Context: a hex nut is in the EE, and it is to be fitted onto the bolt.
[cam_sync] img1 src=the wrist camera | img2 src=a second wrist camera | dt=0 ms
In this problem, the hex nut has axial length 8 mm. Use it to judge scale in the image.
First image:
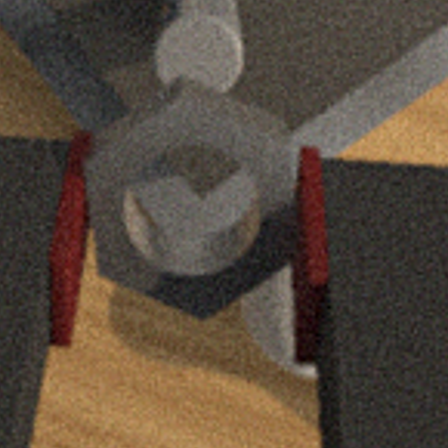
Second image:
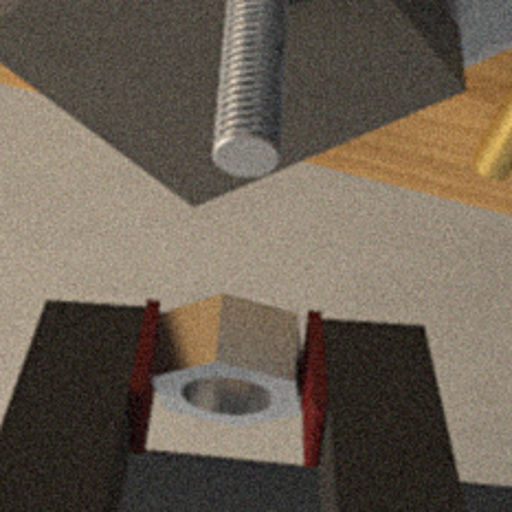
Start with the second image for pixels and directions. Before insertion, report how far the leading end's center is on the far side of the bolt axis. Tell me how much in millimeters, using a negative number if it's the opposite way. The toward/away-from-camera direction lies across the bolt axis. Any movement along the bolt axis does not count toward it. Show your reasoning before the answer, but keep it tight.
Leading end at [232, 330], bolt at [246, 157]
Gap along the axis ≈ 30.1 mm
Pushed straight on, it lands at [247, 135]
Its miss has a component of 22.2 px towards the camera
Scale that way ≈ 4.58 px/mm
Offset = 22.2 / 4.58 = 4.8 mm
Final answer: -4.8
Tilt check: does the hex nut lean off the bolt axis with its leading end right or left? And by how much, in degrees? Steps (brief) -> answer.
Leading end at [232, 330]
10 mm back along its center line: [226, 409]
If it were straight, that would be at [227, 409]
The difference has a component of 1.2 px left
At about 8.87 px/mm, that's 1.2 / 8.87 = 0.1 mm
Its back end leans asin(0.1 / 10) = 1° that way, so its leading end points right
Final answer: Right, 1°
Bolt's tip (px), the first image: [197, 58]
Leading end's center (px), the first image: [192, 179]
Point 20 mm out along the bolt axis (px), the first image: [195, 98]
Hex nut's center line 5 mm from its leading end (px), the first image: [192, 197]
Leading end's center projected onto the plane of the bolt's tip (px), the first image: [195, 102]
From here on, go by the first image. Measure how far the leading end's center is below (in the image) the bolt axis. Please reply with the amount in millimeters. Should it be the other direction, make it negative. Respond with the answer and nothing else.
4.9
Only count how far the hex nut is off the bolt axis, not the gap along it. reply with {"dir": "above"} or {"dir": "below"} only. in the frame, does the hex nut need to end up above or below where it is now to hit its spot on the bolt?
{"dir": "above"}
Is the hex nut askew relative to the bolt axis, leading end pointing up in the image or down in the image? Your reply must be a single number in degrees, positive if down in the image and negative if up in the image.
0
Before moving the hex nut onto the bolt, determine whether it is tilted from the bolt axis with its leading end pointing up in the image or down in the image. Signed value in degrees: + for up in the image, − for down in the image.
0
